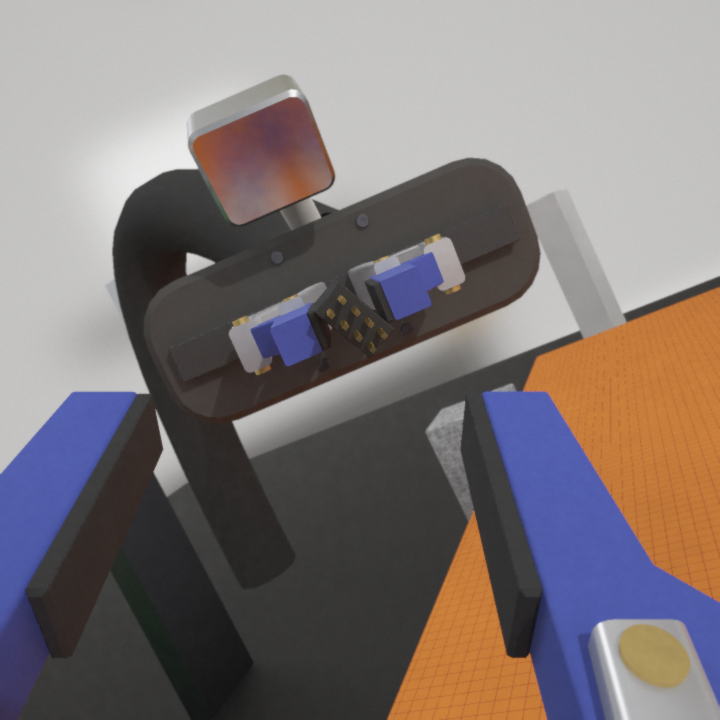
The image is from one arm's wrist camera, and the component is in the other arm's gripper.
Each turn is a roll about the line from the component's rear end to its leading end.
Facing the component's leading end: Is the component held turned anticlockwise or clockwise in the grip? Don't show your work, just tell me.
Anticlockwise
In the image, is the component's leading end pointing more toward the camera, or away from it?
Toward
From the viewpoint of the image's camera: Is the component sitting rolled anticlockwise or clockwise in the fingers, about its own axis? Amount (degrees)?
27° anticlockwise
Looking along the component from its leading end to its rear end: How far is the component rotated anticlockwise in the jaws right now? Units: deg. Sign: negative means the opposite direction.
27
